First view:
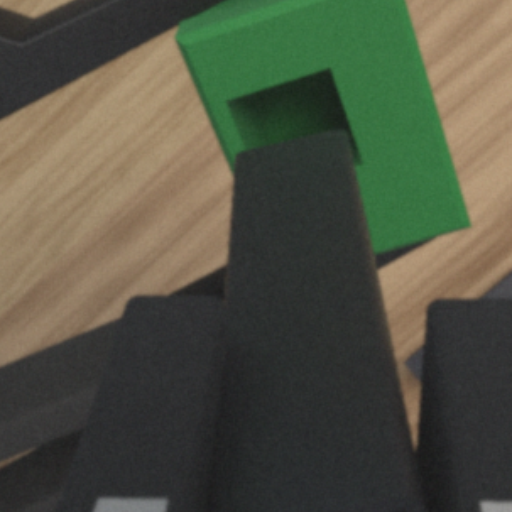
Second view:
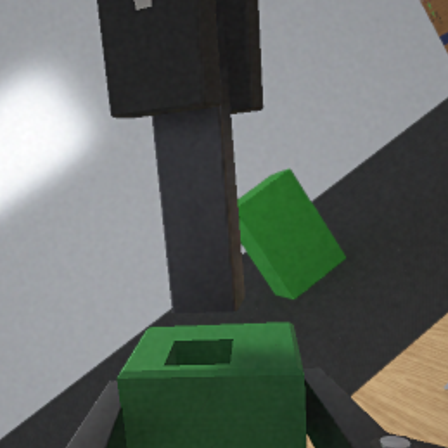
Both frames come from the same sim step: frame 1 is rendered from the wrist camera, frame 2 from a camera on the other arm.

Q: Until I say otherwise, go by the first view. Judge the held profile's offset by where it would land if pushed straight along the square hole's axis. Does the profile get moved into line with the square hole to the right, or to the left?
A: left
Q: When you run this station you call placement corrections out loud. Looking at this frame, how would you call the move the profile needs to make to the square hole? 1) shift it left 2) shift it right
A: 1
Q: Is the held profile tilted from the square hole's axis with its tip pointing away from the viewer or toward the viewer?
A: Away
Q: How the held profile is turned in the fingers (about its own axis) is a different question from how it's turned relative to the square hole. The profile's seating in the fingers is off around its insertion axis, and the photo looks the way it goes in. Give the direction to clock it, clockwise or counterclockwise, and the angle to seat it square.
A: clockwise, 13.1°
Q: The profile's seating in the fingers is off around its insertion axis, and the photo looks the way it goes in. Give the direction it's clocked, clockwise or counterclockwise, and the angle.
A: counterclockwise, 13.1°
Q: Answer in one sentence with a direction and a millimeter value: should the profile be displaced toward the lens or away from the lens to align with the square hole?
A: It should be displaced 3 mm toward the lens.
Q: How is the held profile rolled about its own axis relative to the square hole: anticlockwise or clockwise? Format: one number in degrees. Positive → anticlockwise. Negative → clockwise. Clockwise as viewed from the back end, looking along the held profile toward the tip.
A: -5.8
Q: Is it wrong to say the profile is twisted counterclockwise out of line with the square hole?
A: Yes
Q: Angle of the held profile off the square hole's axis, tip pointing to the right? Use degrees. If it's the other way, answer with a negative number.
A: -2.6
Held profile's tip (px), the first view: [302, 191]
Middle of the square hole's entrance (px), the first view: [295, 133]
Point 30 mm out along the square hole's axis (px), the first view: [290, 238]
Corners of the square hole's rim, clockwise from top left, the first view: [225, 101], [330, 67], [363, 163], [263, 194]
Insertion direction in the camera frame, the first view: [-0.01, -0.49, 0.87]
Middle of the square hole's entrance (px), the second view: [200, 351]
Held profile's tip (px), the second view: [210, 304]
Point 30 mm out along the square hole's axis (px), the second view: [189, 229]
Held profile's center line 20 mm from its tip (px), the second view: [202, 219]
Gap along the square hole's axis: 12 mm
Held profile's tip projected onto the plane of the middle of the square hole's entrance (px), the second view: [213, 351]
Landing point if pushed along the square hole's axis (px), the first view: [303, 153]
